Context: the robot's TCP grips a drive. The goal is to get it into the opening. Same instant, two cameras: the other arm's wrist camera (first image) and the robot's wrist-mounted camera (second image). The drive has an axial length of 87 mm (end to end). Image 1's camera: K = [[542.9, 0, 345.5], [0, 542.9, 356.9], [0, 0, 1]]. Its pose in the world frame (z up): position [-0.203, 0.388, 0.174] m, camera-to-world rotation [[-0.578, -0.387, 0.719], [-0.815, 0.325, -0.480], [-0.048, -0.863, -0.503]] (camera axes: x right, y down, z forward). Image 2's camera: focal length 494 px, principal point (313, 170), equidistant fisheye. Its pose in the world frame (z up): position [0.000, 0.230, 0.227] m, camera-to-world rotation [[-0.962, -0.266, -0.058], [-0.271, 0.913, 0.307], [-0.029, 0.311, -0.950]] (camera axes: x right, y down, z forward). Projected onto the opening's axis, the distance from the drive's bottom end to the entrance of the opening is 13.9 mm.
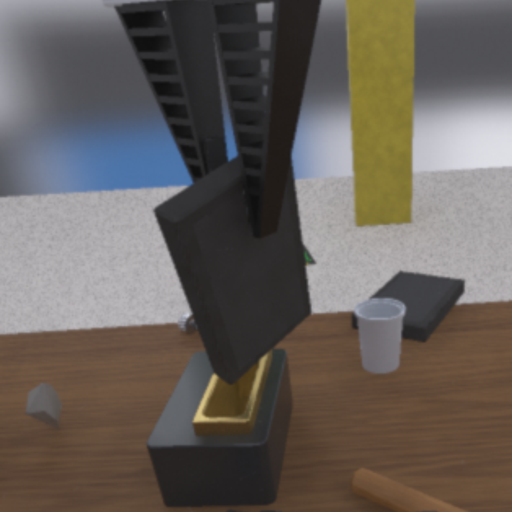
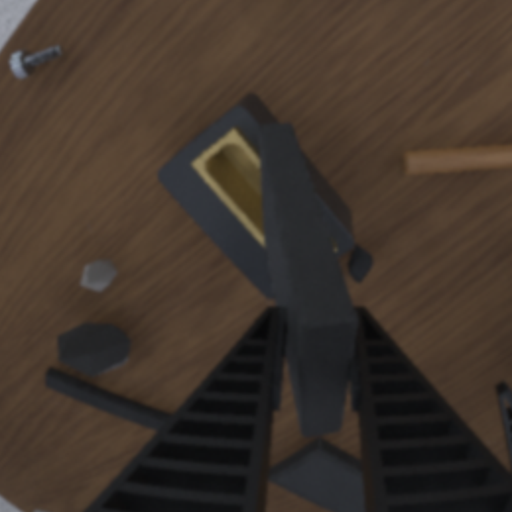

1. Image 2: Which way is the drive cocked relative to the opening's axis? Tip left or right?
left

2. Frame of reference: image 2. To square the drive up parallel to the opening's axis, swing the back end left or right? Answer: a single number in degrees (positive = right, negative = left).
-17

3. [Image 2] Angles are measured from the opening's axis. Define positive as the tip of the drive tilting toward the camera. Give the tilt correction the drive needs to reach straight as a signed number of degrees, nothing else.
-11

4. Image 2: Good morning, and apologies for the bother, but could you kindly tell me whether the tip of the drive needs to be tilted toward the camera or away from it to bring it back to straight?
Away
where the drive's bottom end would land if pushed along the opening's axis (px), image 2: (280, 175)
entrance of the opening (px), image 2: (264, 209)
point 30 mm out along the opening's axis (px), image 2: (254, 241)
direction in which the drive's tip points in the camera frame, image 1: [0.04, 0.63, 0.77]
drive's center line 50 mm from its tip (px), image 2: (300, 284)
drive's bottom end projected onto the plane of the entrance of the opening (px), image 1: (269, 368)
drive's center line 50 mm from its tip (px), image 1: (245, 258)

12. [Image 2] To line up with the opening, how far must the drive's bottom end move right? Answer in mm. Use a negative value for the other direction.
-2.1

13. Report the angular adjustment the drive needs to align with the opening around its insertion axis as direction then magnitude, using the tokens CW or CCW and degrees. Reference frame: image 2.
CCW 38

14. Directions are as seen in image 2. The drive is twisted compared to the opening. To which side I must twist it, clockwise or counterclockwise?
Counterclockwise

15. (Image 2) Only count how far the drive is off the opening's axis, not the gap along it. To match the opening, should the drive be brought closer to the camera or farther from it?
Farther

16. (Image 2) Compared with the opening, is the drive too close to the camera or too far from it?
Too close
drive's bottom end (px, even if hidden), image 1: (265, 342)
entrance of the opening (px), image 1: (236, 377)
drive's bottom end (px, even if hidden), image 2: (277, 187)
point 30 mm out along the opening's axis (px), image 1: (225, 319)
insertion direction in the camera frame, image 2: [0.03, -0.31, 0.95]
